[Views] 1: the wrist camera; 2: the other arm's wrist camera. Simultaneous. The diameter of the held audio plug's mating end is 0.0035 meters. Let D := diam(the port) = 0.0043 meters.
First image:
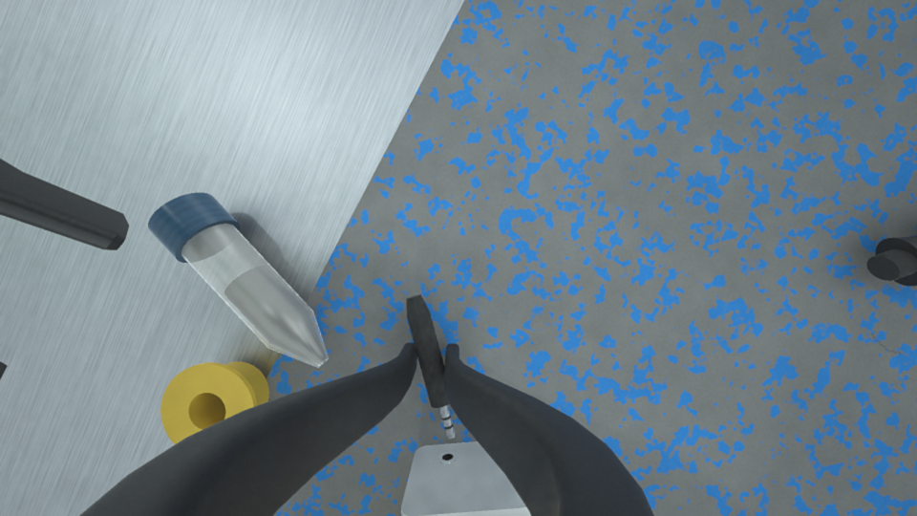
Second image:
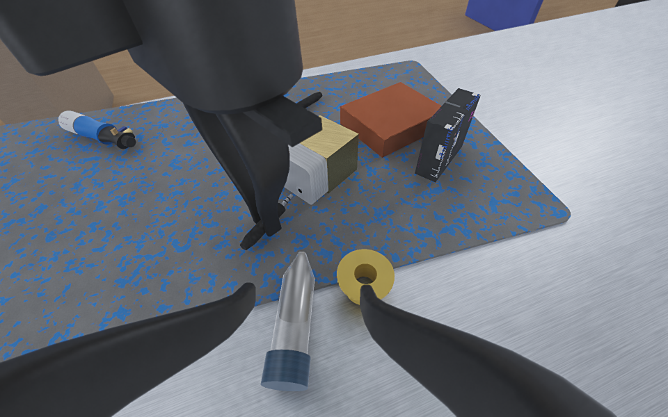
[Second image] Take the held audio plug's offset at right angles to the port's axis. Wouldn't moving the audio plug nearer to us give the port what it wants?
Yes

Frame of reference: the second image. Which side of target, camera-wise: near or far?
Far.

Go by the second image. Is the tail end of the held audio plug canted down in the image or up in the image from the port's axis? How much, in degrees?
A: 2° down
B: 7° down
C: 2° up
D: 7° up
B

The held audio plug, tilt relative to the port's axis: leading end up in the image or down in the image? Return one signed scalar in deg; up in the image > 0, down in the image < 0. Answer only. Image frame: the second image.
+7

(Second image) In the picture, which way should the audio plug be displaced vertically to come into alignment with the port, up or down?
Down

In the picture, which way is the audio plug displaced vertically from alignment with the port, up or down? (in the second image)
Up

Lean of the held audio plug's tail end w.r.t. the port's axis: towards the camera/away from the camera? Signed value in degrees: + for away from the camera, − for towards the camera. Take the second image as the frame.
-6

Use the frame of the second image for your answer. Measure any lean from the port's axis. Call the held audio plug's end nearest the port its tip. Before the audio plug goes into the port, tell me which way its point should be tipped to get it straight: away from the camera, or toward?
Toward
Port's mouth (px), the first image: x=447, y=457
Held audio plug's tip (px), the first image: x=451, y=437
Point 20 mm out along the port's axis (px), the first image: x=442, y=404
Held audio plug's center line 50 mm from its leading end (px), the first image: x=417, y=309
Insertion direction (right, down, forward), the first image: [0.09, 1.00, 0.01]
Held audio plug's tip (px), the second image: x=291, y=195
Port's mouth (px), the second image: x=300, y=190
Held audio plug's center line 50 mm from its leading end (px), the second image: x=248, y=241
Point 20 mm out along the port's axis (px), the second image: x=281, y=205
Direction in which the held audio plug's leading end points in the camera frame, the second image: [0.52, -0.65, 0.55]
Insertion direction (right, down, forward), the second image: [0.66, -0.59, 0.48]
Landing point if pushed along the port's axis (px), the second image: x=298, y=190
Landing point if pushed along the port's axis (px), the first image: x=453, y=455
